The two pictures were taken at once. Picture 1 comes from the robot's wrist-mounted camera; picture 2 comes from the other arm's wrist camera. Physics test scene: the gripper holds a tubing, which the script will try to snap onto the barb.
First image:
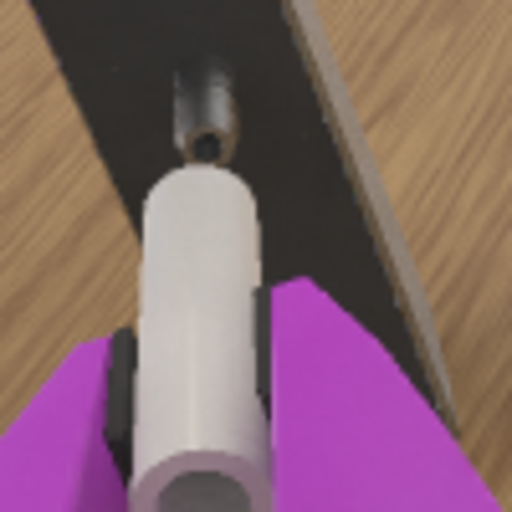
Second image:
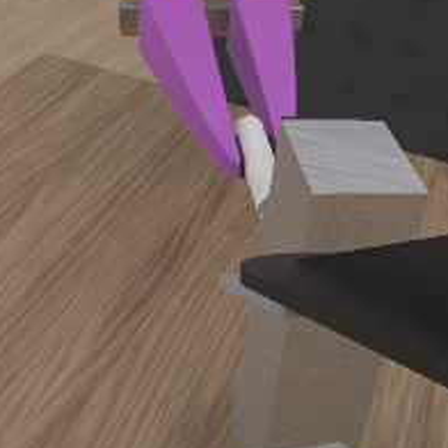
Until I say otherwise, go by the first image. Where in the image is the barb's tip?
[207, 148]
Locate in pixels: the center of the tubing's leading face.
[200, 214]
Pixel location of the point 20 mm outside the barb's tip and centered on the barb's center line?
[211, 239]
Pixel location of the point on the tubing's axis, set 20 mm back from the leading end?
[201, 316]
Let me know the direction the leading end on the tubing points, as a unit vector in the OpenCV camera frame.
[-0.01, -0.43, 0.90]
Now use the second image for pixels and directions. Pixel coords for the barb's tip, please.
[280, 234]
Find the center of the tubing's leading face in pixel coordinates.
[274, 207]
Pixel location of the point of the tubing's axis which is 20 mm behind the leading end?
[262, 172]
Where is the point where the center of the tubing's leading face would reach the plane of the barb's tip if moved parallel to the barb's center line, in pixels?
[283, 234]
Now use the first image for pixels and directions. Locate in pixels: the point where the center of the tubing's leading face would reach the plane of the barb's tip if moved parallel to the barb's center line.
[198, 151]
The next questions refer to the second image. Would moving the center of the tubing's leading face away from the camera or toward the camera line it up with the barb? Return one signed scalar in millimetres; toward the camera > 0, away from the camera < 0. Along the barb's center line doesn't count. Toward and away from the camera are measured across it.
0
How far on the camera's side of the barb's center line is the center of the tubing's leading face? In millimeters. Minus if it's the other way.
0
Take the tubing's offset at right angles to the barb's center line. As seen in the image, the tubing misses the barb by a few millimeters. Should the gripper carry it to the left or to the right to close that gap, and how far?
To the left, 1 mm
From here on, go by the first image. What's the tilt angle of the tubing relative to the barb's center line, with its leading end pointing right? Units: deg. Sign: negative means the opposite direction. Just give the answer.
1
